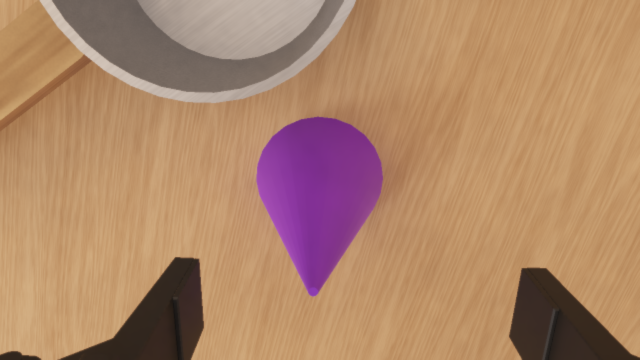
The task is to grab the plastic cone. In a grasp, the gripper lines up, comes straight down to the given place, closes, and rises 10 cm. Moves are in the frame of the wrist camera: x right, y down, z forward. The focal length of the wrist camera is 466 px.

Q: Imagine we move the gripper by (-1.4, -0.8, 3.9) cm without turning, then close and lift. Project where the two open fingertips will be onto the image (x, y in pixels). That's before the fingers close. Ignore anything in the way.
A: (191, 242) and (429, 249)

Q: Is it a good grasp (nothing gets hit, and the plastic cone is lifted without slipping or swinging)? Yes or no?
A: Yes

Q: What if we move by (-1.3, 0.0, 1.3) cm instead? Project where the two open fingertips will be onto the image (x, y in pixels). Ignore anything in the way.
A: (168, 282) and (450, 290)

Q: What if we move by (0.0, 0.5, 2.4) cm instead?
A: (220, 291) and (481, 299)

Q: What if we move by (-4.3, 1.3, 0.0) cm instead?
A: (43, 341) and (355, 351)
